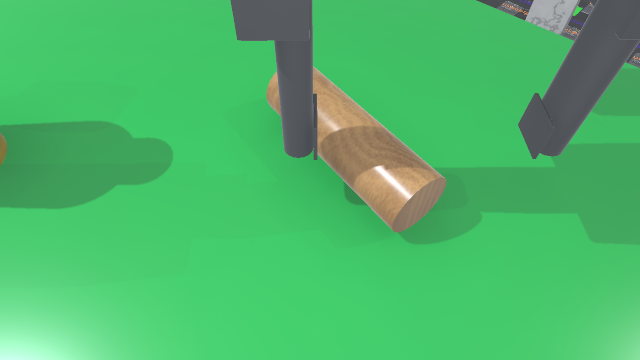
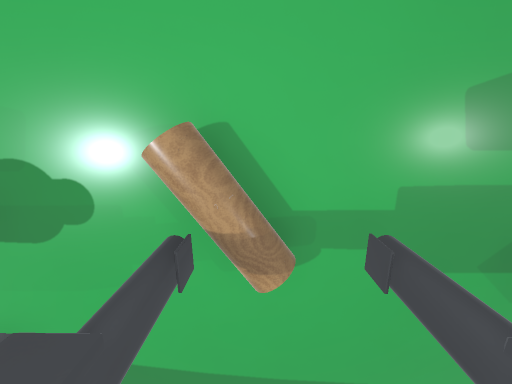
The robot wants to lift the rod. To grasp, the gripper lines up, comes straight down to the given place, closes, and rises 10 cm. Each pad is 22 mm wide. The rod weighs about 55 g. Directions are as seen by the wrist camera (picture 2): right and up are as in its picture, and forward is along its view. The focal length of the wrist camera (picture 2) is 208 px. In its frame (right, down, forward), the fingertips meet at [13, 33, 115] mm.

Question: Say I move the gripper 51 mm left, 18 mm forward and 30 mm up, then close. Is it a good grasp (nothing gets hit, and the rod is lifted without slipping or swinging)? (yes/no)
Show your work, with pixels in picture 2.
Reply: Open fingertips: [123, 196] and [271, 196]
Their height above the table: 9 mm
Way in: clear.
The fingers overlap it by 24 mm from their tips.
Width at the pads: 49 mm
Once gripped, the pads press on it head-on.
Weight: about 55 g
Center of mass: [225, 210], 9 mm horizontally from the middle of where it's gripped
The pads can hold that.
Answer: yes

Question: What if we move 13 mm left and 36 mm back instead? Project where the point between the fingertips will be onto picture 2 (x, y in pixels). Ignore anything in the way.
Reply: [255, 278]

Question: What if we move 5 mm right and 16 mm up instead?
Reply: [288, 222]

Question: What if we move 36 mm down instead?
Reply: [278, 316]

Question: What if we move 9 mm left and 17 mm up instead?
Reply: [262, 221]
